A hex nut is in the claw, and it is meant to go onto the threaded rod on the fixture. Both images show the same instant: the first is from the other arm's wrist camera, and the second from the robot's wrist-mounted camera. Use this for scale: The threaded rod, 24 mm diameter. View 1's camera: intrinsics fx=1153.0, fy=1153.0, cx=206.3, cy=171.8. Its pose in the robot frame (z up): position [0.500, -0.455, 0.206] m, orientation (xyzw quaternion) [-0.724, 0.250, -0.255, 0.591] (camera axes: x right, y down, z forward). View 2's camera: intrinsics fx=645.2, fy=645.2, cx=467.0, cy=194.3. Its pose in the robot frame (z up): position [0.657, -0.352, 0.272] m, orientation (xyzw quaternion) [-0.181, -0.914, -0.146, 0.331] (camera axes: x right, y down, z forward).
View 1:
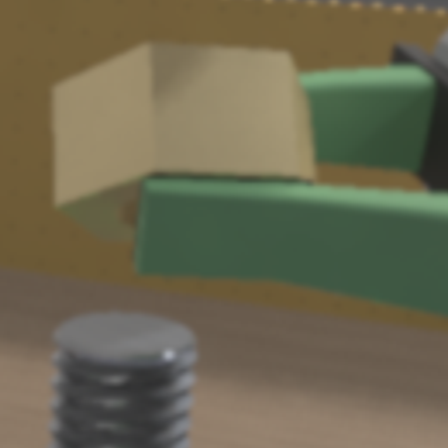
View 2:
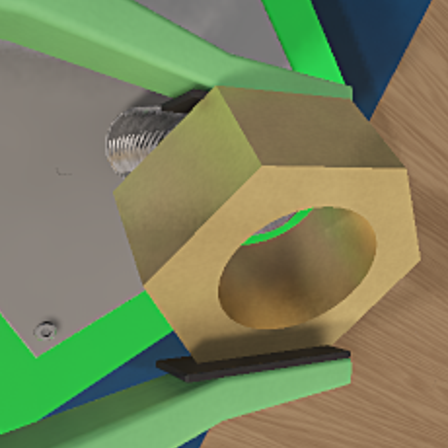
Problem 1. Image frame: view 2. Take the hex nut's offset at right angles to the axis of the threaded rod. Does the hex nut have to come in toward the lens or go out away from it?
out
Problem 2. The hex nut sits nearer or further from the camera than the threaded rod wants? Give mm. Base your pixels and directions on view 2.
Nearer, 9.3 mm.
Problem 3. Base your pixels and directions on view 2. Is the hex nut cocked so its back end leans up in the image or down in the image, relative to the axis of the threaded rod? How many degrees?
28° down
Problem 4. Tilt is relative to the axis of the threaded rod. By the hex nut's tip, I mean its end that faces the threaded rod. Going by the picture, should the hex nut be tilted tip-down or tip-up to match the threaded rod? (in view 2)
tip-down
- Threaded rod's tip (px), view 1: (126, 332)
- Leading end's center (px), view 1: (192, 211)
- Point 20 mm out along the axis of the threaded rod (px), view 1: (133, 212)
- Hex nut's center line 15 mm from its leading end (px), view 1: (187, 124)
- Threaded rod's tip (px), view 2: (259, 179)
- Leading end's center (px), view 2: (257, 189)
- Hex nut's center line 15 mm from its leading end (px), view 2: (289, 247)
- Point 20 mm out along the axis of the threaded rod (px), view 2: (306, 194)
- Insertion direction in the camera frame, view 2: [-0.66, -0.15, 0.74]
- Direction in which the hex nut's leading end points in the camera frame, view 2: [-0.52, -0.61, 0.60]
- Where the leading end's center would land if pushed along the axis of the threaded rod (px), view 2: (213, 174)
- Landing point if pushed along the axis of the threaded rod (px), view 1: (183, 333)
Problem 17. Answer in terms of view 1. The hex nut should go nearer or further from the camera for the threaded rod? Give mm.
Nearer, 1.6 mm.
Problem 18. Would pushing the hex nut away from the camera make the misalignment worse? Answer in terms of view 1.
Yes
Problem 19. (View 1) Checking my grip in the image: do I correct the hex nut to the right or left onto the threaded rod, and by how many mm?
Left, 9.3 mm
